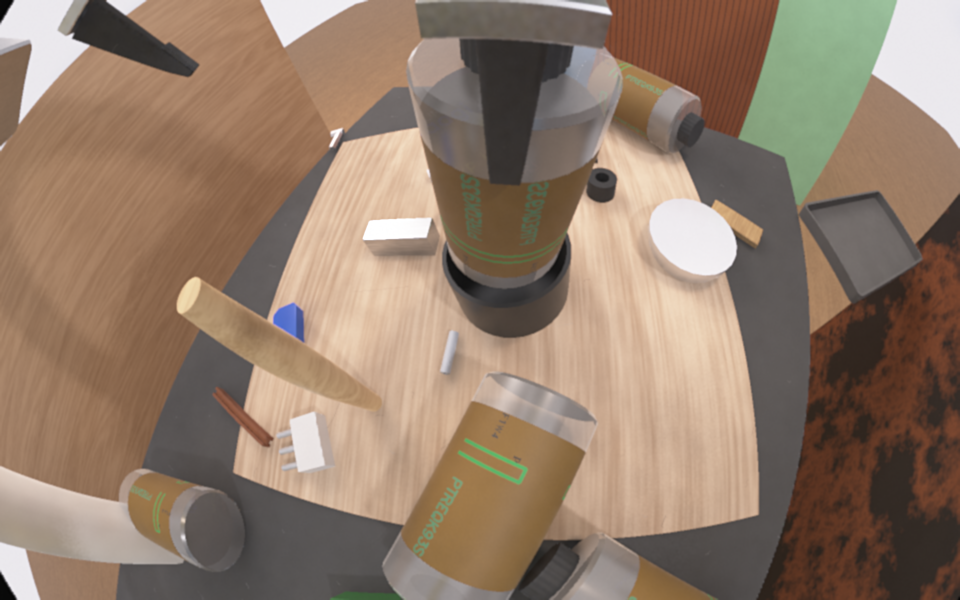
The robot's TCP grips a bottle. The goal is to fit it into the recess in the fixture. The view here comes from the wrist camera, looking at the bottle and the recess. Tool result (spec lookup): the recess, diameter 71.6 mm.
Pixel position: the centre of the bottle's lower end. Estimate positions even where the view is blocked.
(503, 236)
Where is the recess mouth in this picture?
(505, 248)
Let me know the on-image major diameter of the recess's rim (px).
121
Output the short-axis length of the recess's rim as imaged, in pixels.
98
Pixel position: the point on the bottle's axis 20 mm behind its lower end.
(505, 217)
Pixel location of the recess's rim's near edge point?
(515, 302)
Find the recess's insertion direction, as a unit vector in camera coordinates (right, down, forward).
[0.16, 0.47, 0.87]
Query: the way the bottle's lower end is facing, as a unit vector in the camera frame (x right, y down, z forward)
[0.01, 0.31, 0.95]
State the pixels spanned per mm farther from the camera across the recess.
1.4
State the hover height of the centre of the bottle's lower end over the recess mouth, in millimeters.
12
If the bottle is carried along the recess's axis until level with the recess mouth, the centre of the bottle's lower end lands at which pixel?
(506, 249)
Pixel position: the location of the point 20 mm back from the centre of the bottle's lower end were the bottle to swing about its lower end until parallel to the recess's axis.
(499, 212)
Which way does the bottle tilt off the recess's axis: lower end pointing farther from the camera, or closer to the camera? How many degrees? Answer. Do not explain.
12° farther
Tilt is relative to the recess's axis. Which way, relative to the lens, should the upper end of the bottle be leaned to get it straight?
Away from the lens
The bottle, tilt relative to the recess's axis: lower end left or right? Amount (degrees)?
7° left
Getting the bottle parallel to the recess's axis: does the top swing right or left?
left
